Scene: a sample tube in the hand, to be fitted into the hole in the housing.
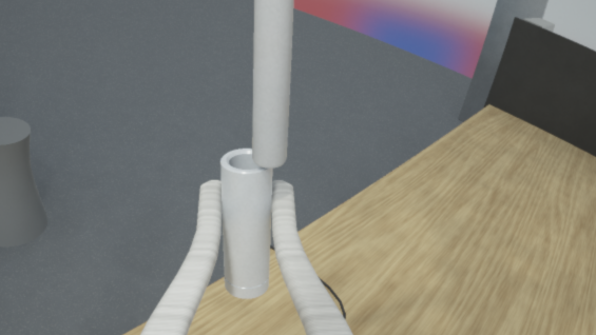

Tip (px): [269, 160]
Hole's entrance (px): [246, 159]
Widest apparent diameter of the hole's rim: 36 px
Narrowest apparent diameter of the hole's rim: 17 px
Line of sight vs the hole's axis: 62.2°
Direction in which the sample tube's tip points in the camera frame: [-0.01, 0.88, 0.48]
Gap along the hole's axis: 2 mm
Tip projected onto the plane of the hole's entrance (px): [269, 166]

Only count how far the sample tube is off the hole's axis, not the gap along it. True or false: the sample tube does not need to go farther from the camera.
False

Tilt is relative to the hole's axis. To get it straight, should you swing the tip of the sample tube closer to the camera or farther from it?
closer

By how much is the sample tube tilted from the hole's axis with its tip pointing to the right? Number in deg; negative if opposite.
-0.6

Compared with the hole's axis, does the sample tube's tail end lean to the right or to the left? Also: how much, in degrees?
Right, 0.6°
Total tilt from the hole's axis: 1.8°
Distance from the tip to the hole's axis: 7 mm
